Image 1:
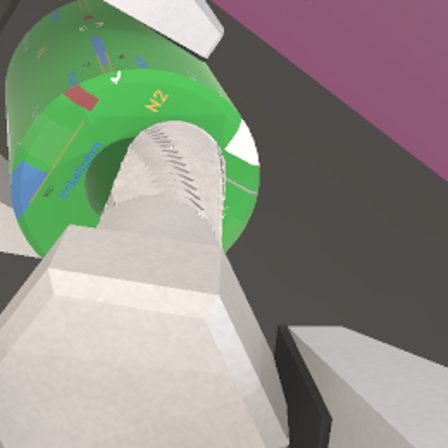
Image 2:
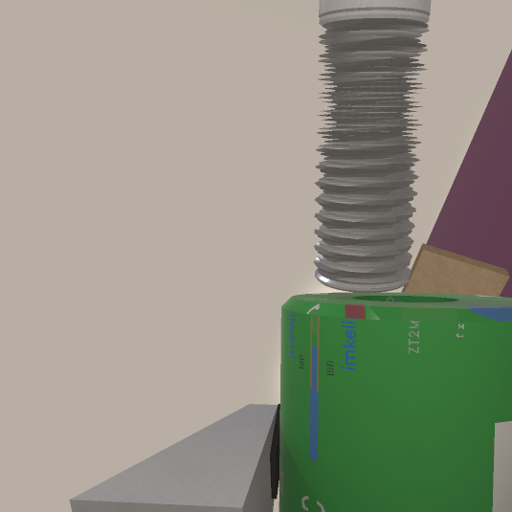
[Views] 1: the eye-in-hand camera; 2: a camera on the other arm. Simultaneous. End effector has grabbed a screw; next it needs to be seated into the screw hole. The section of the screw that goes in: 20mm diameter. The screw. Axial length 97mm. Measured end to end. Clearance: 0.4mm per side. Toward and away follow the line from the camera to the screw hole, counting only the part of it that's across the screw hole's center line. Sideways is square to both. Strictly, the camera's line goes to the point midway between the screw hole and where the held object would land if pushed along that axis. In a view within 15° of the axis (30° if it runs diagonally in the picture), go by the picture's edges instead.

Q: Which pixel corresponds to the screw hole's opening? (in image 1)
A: (135, 183)

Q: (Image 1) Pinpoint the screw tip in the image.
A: (175, 166)

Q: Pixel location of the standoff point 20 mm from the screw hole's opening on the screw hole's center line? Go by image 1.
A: (150, 229)

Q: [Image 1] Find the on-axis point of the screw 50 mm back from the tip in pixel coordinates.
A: (153, 259)

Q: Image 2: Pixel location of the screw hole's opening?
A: (404, 298)

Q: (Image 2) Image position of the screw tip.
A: (361, 278)

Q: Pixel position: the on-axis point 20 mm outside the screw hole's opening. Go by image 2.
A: (406, 197)

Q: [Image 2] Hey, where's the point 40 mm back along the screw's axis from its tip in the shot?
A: (371, 68)

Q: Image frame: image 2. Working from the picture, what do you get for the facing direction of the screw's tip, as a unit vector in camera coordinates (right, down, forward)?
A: [0.00, 0.95, 0.32]

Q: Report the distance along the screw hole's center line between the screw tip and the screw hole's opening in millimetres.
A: 3.8 mm

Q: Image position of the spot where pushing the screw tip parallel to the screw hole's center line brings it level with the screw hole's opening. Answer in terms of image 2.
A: (361, 296)

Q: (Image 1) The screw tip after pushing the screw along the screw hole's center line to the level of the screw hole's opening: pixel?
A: (171, 158)

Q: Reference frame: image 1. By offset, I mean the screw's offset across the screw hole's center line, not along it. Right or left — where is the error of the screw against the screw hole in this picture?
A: Right

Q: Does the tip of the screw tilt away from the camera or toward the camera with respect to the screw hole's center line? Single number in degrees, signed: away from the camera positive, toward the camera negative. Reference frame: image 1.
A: 12

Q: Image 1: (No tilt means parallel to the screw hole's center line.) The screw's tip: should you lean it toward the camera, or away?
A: toward

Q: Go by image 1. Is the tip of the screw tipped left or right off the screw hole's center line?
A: right

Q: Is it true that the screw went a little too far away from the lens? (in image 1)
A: No

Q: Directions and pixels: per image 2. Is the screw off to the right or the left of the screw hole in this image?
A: The left

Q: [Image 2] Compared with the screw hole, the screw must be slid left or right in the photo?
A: Right

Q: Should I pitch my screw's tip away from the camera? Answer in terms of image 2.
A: No.

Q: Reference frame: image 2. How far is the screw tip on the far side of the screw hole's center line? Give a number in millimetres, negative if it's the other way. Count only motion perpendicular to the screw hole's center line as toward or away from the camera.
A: 2.5

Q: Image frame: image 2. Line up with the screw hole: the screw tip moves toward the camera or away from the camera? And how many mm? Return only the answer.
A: toward, 2.5 mm
